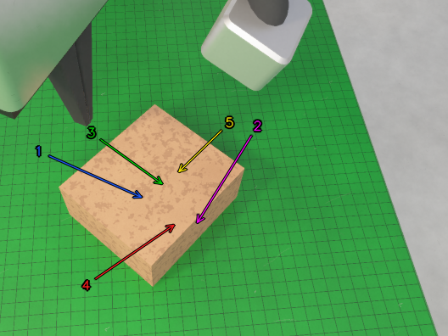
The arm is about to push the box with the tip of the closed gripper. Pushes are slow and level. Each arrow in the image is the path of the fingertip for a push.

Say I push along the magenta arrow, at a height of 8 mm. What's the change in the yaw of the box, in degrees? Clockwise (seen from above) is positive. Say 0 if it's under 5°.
32
